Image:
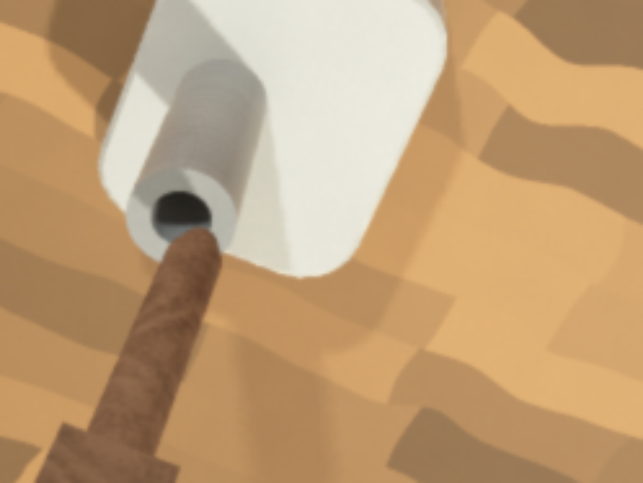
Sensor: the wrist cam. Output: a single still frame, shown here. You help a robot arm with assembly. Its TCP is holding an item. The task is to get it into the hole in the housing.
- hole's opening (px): x=181, y=218
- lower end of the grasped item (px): x=200, y=243
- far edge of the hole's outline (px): x=173, y=244
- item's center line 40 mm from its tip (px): x=122, y=439
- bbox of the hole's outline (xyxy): [150, 190, 212, 245]
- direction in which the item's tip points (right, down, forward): [0.04, -0.39, 0.92]
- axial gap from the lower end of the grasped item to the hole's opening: 4 mm
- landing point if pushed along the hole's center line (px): x=204, y=229
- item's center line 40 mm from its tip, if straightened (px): x=139, y=439
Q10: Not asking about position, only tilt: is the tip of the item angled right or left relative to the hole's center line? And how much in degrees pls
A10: right, 2 deg
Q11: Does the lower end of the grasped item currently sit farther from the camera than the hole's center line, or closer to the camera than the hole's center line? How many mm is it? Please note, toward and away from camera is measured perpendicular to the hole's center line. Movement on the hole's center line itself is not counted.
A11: farther, 1 mm
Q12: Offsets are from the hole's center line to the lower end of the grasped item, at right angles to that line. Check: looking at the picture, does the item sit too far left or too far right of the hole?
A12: Too far right
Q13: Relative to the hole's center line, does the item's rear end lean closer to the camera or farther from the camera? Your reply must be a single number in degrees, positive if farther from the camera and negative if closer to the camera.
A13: 1
